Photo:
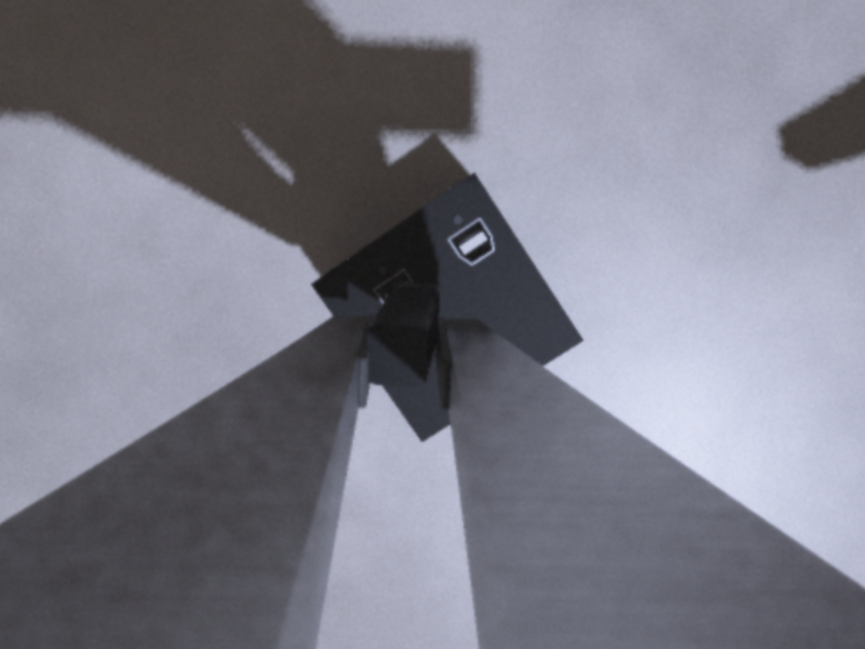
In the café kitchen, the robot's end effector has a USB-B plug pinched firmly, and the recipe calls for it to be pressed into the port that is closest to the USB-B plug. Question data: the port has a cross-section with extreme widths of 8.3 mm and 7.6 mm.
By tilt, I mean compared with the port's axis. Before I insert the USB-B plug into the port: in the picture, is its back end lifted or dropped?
Dropped

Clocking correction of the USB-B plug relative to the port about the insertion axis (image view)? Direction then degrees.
CCW 36 deg

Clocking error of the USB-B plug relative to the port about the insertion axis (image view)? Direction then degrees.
CW 36 deg

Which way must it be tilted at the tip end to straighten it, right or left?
left

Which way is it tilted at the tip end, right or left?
right

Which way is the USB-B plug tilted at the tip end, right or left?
Right

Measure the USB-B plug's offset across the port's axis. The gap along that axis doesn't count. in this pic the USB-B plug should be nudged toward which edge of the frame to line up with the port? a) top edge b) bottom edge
a

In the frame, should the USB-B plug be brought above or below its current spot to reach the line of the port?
Above

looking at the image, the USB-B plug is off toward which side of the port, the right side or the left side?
the right side
